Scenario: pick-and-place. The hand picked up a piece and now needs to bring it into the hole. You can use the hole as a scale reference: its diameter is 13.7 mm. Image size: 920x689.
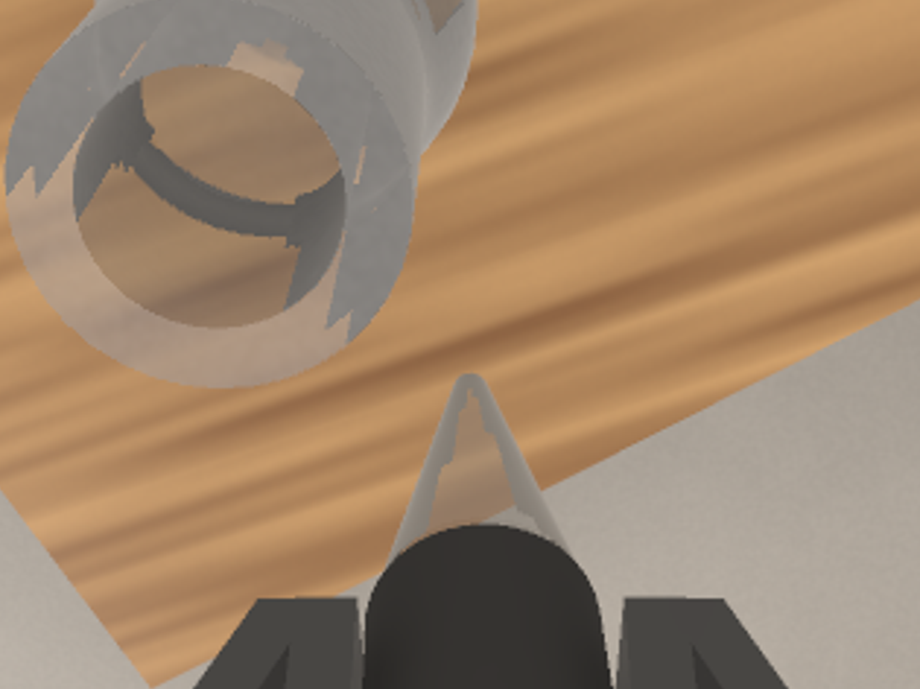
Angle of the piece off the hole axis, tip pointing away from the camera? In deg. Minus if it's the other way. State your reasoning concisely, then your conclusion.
Tip at (470, 388)
20 mm back along its center line: (481, 602)
If it were straight, that would be at (464, 603)
The difference has a component of 4.4 px closer to the camera
At about 24.05 px/mm, that's 4.4 / 24.05 = 0.2 mm
Its rear end leans asin(0.2 / 20) = 1° that way, so its tip points farther from the camera
So: 1
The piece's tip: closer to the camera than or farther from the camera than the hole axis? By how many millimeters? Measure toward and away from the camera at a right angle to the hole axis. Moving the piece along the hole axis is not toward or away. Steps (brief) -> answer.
Tip at (470, 388), hole at (209, 200)
Gap along the axis ≈ 11.4 mm
Pushed straight in, it lands at (472, 301)
Its miss has a component of 40.8 px farther from the camera
Scale that way ≈ 18.76 px/mm
Offset = 40.8 / 18.76 = 2.2 mm
So: 2.2 mm farther
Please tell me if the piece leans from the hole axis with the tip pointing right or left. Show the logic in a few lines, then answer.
Tip at (470, 388)
20 mm back along its center line: (481, 602)
If it were straight, that would be at (464, 603)
The difference has a component of 16.6 px right
At about 27.23 px/mm, that's 16.6 / 27.23 = 0.6 mm
Its rear end leans asin(0.6 / 20) = 2° that way, so its tip points left
So: left
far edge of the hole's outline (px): (187, 324)
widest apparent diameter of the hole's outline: 278 px
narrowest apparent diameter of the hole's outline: 257 px
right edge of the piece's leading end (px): (487, 392)
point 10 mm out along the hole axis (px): (180, 268)
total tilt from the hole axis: 2°
